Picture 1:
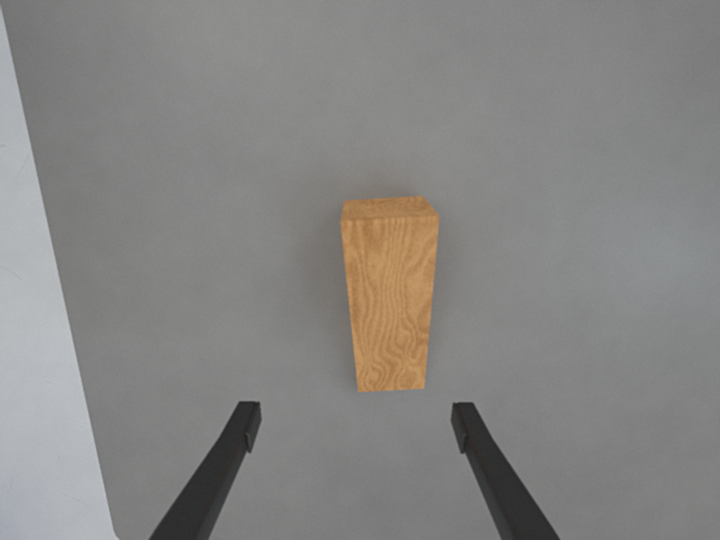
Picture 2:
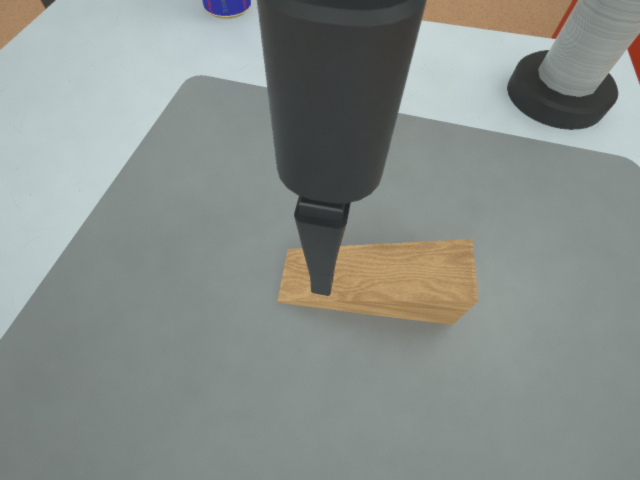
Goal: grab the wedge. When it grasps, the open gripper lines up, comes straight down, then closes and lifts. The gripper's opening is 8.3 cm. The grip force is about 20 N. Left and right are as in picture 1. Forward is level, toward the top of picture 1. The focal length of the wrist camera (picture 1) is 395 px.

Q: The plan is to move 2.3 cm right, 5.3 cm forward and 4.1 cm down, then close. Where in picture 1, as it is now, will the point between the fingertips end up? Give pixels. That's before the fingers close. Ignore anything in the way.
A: [403, 264]

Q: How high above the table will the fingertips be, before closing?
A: 1.5 cm

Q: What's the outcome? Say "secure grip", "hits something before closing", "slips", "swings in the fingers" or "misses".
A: secure grip

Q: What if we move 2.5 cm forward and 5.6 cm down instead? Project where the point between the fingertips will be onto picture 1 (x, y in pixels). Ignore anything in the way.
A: [356, 302]

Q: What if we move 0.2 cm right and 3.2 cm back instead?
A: [361, 466]
